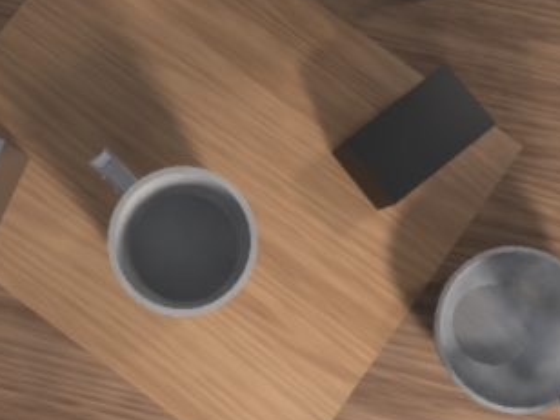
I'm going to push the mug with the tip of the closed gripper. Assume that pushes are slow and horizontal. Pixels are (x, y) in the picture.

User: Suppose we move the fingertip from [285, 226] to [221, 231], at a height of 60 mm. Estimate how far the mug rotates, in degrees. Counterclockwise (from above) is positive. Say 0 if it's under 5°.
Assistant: 0
